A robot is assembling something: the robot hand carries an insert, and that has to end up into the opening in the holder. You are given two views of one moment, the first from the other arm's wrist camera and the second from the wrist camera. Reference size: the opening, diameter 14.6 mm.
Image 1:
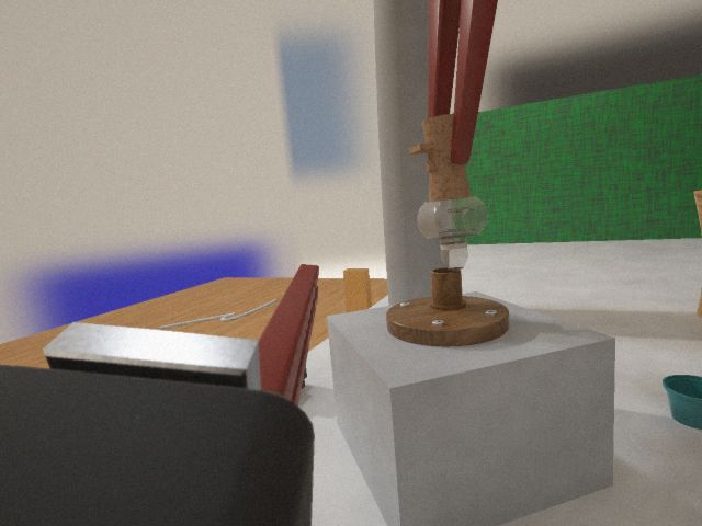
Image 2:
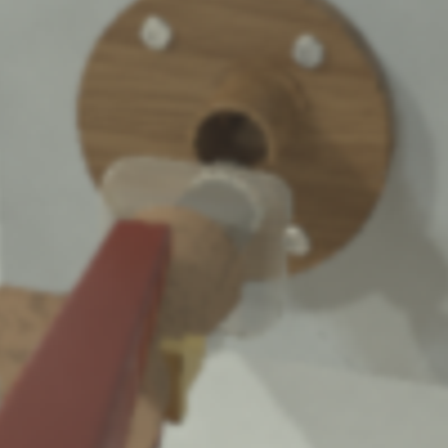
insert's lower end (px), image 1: (455, 268)
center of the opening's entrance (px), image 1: (445, 270)
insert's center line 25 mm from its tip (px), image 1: (451, 223)
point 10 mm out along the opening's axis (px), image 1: (445, 253)
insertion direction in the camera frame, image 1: [0.09, 0.98, 0.16]
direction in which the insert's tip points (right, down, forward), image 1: [0.12, 0.99, 0.11]
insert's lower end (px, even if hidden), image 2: (237, 188)
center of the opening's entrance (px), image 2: (230, 146)
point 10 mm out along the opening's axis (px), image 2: (217, 166)
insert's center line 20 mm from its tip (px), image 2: (207, 228)
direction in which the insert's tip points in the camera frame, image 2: [0.23, -0.40, 0.89]
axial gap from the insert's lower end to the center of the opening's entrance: 2 mm
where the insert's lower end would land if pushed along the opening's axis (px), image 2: (239, 185)
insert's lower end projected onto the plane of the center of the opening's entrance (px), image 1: (455, 271)

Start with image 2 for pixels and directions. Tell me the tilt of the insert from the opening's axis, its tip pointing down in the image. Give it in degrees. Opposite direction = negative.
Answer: 2.8

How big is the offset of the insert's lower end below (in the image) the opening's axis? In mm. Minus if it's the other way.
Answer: 8

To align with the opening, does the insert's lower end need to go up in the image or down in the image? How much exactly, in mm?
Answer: 8 mm up

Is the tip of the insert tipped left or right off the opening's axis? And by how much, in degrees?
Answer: 0.8° right

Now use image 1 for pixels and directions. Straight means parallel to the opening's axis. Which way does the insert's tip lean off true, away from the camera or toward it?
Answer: Toward

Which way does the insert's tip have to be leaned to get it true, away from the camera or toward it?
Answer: Away

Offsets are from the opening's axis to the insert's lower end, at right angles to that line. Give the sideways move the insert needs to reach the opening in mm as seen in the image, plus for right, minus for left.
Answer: -5 mm

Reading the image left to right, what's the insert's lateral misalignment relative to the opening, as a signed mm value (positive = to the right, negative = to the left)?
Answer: +5 mm
